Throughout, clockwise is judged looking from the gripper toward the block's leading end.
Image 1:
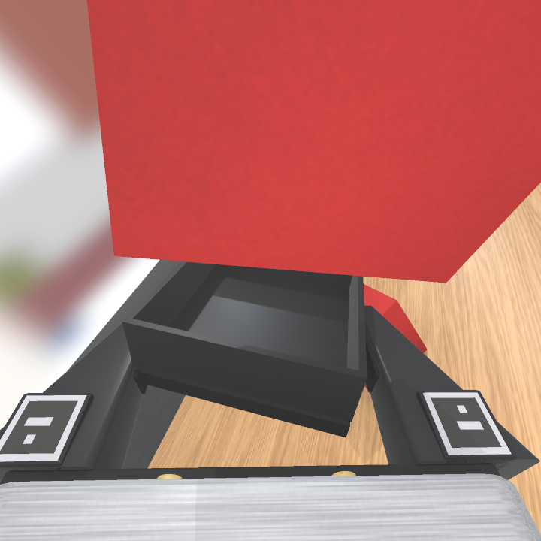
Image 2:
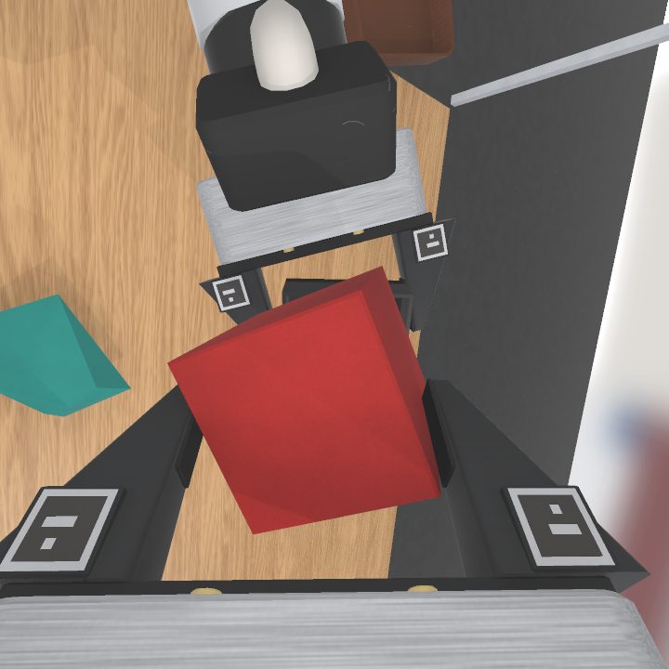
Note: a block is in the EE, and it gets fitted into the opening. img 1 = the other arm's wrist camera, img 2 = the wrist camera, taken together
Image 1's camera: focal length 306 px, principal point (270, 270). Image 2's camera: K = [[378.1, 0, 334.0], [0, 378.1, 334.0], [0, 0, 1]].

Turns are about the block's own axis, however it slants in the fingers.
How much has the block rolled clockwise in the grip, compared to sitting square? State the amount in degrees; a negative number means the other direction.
-24
